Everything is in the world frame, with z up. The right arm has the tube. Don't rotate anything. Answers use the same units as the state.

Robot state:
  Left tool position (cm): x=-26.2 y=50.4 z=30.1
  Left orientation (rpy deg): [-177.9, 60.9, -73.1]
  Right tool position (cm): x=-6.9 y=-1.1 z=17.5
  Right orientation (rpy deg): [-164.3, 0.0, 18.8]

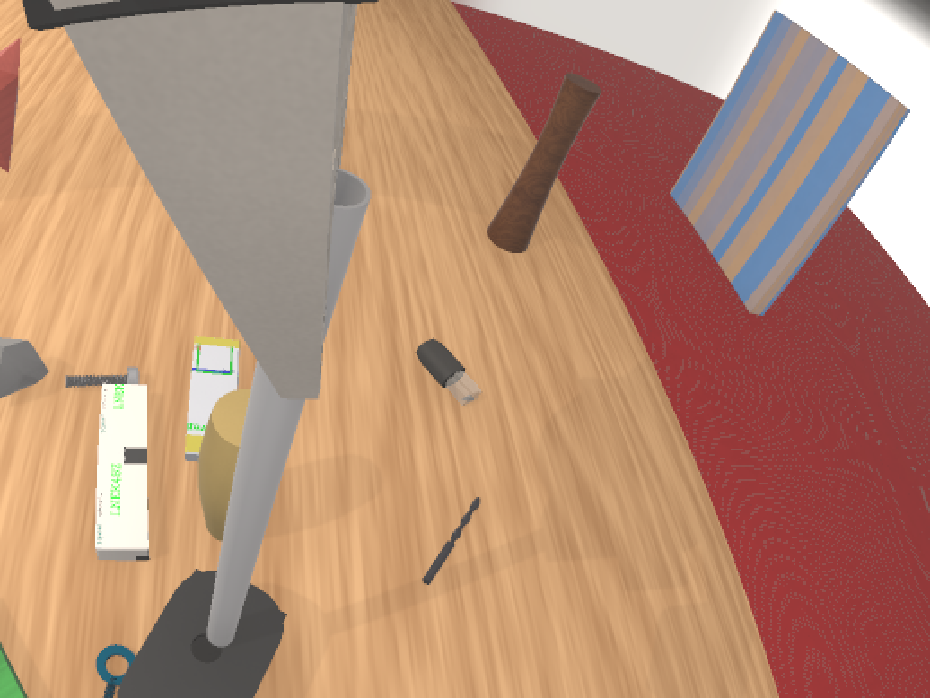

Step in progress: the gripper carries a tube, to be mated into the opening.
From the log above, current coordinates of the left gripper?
x=-26.2 y=50.4 z=30.1

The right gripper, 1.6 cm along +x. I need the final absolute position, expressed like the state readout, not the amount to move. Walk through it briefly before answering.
Now at x=-6.9 y=-1.1 z=17.5
Move by x=1.6 y=0.0 z=0.0
x: -6.9 + 1.6 = -5.3
y: -1.1 + 0.0 = -1.1
z: 17.5 + 0.0 = 17.5
Answer: x=-5.3 y=-1.1 z=17.5
